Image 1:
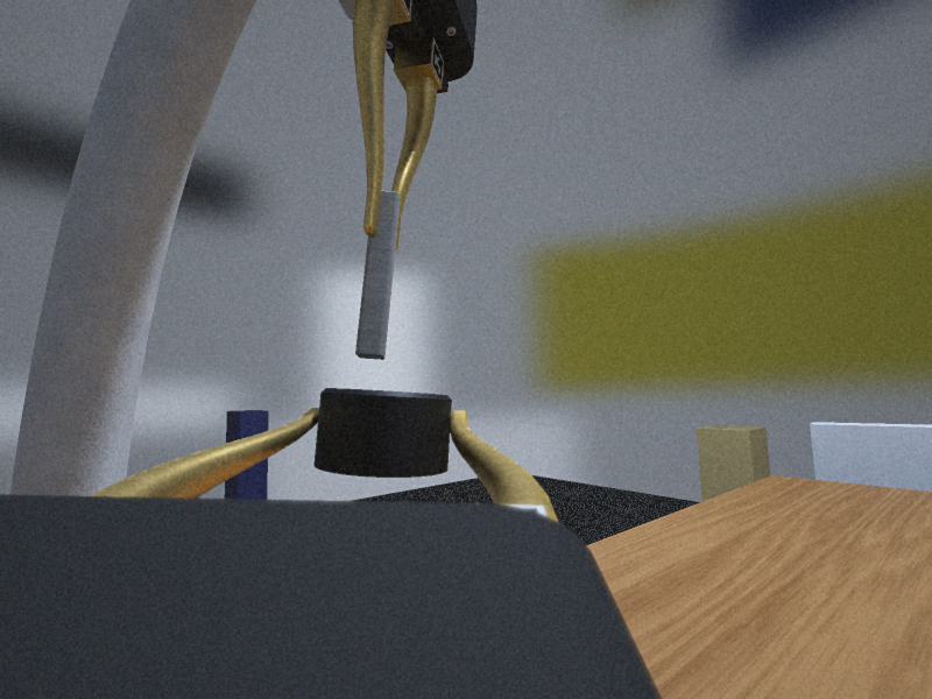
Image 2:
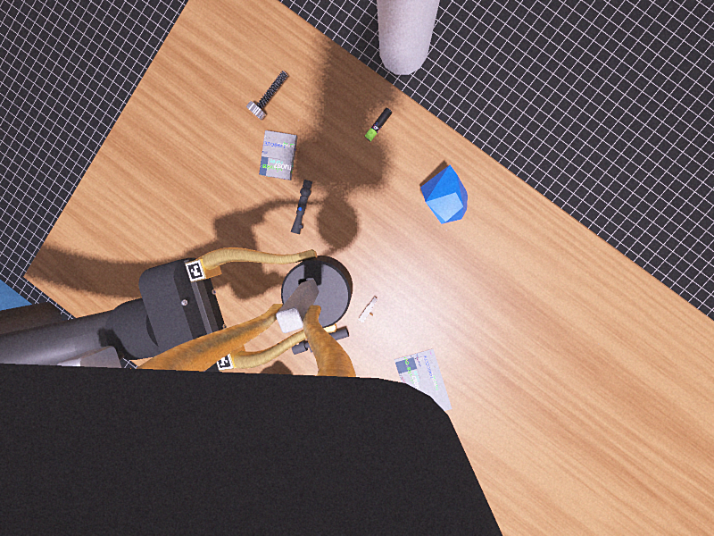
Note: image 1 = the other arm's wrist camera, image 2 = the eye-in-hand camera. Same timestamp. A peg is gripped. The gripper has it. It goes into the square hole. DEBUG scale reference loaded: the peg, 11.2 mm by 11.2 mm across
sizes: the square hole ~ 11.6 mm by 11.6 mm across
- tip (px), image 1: (370, 357)
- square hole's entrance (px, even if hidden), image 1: (366, 390)
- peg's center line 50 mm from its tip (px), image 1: (382, 243)
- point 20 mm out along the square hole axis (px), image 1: (370, 341)
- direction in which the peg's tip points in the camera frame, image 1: [-0.07, 0.98, -0.17]
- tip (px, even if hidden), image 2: (309, 288)
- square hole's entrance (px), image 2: (307, 286)
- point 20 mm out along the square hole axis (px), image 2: (301, 292)
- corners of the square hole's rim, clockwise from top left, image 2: (298, 279), (313, 277), (316, 293), (300, 294)
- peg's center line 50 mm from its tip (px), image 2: (297, 308)
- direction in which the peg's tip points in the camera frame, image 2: [0.01, -0.16, 0.99]
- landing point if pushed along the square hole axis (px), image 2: (313, 284)
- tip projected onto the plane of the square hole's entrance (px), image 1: (367, 390)
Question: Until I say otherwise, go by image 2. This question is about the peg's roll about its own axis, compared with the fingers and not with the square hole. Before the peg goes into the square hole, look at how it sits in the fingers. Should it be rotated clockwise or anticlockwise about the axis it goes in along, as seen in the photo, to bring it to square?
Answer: It should be rotated clockwise.
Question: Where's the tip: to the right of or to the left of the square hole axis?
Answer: right
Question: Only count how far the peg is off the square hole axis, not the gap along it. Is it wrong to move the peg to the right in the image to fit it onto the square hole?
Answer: Yes
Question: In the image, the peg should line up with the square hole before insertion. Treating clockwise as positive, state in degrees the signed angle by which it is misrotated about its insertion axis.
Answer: -12°
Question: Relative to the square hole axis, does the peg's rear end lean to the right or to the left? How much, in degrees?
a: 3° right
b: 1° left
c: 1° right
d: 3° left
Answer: a
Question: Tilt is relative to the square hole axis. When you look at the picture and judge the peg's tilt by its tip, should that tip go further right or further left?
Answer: The tip should go further right.
